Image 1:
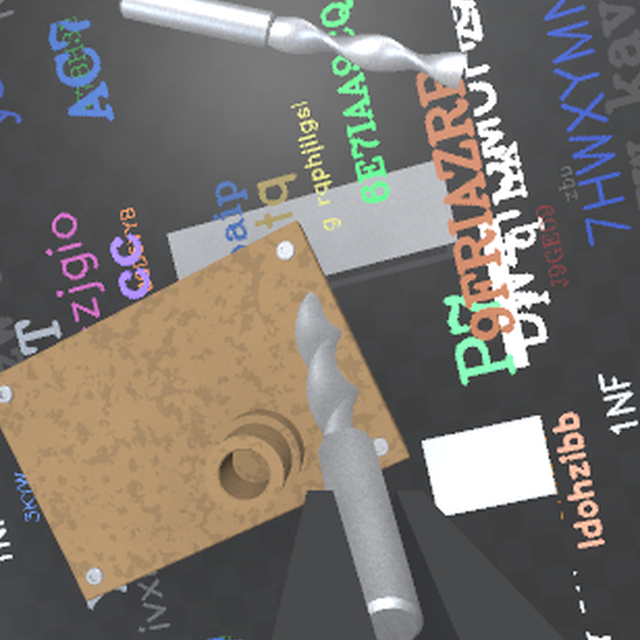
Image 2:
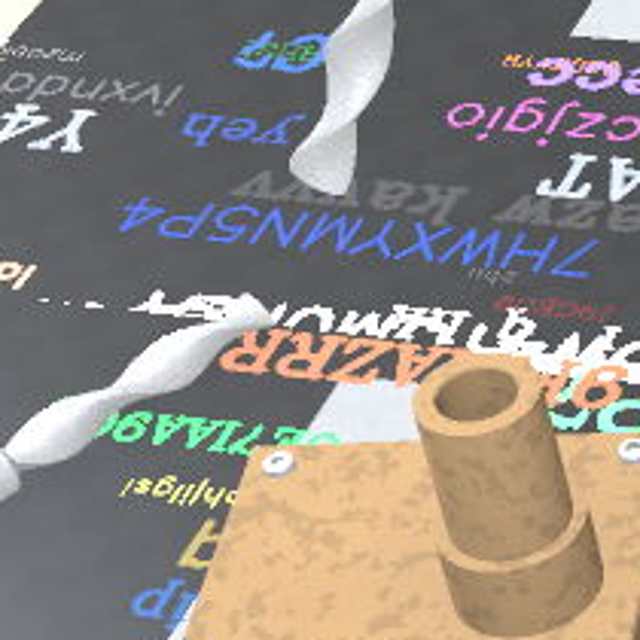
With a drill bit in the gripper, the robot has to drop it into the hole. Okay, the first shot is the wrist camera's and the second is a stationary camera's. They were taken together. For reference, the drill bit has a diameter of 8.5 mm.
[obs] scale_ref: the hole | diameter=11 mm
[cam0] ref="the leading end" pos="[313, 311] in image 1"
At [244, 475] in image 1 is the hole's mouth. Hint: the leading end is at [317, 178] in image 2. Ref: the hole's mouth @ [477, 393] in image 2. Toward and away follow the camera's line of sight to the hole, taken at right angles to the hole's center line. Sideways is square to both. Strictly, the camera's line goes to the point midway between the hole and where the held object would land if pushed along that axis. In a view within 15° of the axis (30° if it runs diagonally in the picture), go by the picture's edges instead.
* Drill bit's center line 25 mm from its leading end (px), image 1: [328, 375]
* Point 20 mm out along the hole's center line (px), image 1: [231, 492]
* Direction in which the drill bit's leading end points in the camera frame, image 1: [0.00, -0.55, 0.84]
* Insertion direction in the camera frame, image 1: [0.18, -0.13, 0.98]
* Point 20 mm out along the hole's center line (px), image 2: [445, 276]
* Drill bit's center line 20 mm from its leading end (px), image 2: [351, 73]
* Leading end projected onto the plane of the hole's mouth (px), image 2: [343, 266]
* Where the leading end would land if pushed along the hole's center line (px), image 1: [317, 311]
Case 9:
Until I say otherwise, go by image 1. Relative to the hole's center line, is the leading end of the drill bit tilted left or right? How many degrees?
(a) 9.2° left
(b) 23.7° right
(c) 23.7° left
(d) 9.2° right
a
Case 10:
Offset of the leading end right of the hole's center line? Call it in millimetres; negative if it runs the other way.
+15.1
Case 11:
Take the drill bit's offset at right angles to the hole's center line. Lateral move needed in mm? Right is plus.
-15.1 mm
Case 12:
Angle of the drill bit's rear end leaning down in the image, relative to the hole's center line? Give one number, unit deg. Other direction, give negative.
+25.2
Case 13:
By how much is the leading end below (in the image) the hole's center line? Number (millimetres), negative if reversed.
-35.0
